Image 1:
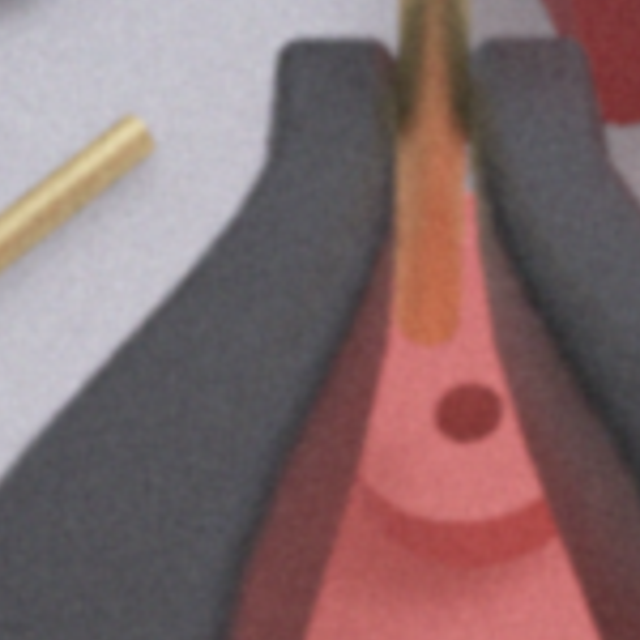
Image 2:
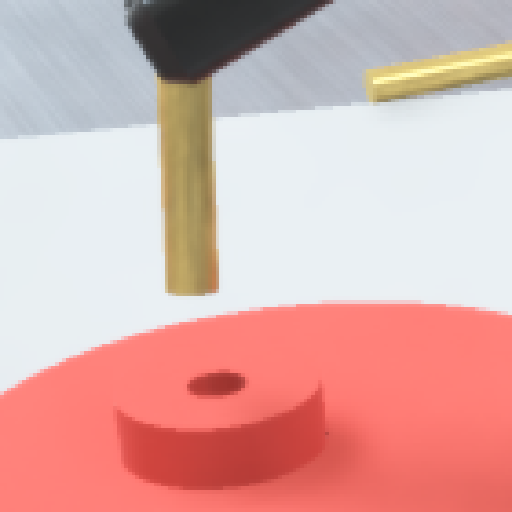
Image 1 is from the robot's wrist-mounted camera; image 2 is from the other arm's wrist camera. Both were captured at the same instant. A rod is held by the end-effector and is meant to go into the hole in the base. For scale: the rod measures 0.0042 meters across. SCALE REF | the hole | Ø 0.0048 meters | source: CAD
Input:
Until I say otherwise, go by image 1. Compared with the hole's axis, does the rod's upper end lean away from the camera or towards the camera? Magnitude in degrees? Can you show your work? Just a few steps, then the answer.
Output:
If it were straight, the rod would be seen about 40° from end-on
It's seen about 35° from end-on
Its upper end leans 40 - 35 = 5° towards the camera, so its leading end points away from the camera
Answer: towards, 5°
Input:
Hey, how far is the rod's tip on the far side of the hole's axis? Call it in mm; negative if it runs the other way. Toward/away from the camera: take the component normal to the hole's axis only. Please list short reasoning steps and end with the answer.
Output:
Image 1: leading end at [428, 318], hole at [468, 412]
Image 2: leading end at [192, 290], hole at [217, 384]
Let g be the gap along the axis, d the offset away from image 1's camera, and s the offset to the right in image 1
s ≈ -1.2 mm
In image 1 it looks 6.2 mm out along the axis: 0.61 g + 0.79 d = 6.2
In image 2 it looks 7.3 mm out along the axis: 0.92 g - 0.07 d + 0.39 s = 7.3
Solving: g = 8.5 mm, d = 1.3 mm
Answer: 1.3
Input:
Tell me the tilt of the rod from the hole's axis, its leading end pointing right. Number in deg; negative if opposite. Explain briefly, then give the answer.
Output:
Leading end at [428, 318]
20 mm back along its center line: [432, 119]
If it were straight, that would be at [380, 102]
The difference has a component of 46.8 px right
At about 16.81 px/mm, that's 46.8 / 16.81 = 2.8 mm
Its upper end leans asin(2.8 / 20) = 8° that way, so its leading end points left
Answer: -8
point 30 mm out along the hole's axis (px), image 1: [400, 95]
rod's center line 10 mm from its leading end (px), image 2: [187, 161]
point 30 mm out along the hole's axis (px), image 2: [174, 17]
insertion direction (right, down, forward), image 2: [0.12, 0.97, 0.21]
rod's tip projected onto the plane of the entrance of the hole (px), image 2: [204, 393]
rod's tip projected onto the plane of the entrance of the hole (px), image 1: [446, 401]
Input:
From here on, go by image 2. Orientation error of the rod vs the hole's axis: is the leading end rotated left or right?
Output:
left
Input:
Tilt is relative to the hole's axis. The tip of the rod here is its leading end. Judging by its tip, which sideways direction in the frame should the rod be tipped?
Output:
Right
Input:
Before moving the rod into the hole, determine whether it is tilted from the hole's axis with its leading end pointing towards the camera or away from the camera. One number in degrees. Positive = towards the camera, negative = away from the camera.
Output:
9
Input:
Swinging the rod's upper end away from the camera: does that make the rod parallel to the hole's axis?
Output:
no
